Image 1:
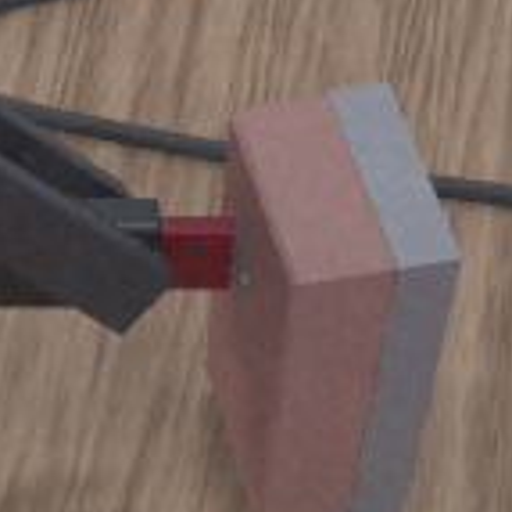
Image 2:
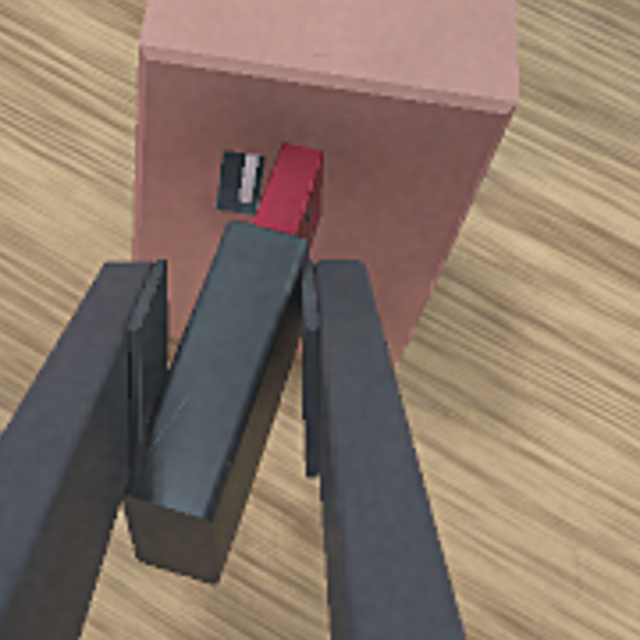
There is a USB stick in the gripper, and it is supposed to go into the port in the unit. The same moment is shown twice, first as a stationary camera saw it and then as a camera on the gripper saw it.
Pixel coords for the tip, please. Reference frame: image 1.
(231, 253)
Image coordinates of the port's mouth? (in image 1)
(237, 255)
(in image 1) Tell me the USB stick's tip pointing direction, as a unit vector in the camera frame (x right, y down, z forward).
[1.00, 0.00, -0.02]
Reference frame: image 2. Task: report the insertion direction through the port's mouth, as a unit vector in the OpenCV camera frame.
[0.10, -0.82, 0.56]
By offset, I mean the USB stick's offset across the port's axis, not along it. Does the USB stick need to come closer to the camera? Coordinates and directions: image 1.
No.
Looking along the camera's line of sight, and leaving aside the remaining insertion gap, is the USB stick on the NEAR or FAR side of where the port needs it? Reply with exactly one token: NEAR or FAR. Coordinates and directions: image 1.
NEAR
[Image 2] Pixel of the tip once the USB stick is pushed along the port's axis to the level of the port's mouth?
(305, 153)
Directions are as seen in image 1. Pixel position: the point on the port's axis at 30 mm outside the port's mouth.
(60, 283)
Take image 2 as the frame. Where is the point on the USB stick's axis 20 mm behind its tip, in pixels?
(245, 339)
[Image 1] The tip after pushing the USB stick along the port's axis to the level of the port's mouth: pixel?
(252, 250)
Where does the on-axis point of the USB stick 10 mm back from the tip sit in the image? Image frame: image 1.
(169, 253)
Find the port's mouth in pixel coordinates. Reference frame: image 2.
(239, 184)
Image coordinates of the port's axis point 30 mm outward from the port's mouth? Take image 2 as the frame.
(203, 434)
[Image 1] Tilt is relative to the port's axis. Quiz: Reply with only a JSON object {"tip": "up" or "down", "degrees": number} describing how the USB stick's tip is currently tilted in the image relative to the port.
{"tip": "down", "degrees": 9}
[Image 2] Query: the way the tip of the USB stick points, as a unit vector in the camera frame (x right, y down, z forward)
[0.29, -0.77, 0.57]
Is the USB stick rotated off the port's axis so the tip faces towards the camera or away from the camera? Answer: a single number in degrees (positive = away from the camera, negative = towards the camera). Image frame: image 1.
-7
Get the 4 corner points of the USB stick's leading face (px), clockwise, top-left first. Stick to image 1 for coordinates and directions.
(233, 214), (235, 233), (229, 291), (227, 273)
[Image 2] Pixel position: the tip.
(302, 180)
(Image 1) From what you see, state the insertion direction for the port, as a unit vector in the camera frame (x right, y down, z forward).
[0.98, -0.17, 0.07]
